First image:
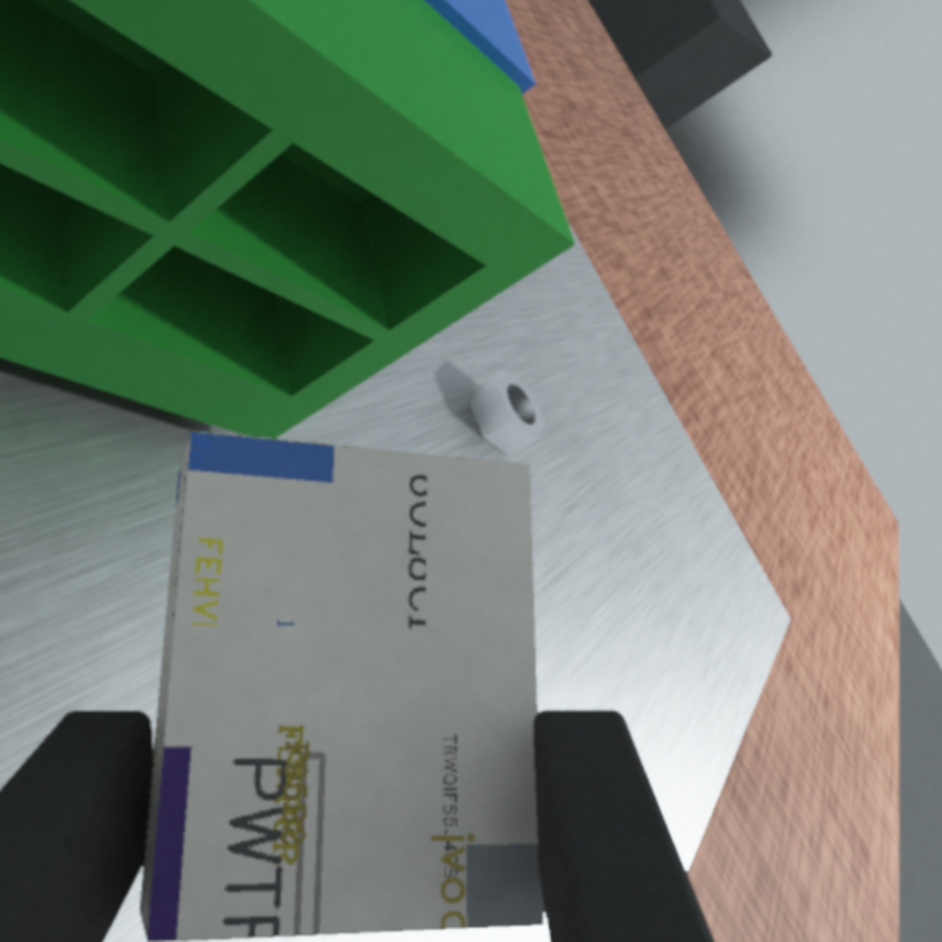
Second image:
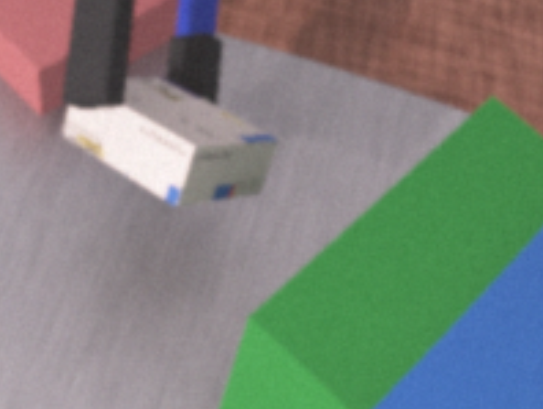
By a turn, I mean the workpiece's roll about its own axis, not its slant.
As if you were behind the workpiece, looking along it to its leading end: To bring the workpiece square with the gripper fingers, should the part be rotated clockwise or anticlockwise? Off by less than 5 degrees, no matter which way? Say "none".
anticlockwise

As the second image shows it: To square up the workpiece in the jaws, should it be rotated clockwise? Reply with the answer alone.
yes

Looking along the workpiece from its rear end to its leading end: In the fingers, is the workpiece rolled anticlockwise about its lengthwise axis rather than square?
no

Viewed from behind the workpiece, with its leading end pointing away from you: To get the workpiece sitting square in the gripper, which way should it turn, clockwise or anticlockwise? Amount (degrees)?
19.6 degrees anticlockwise
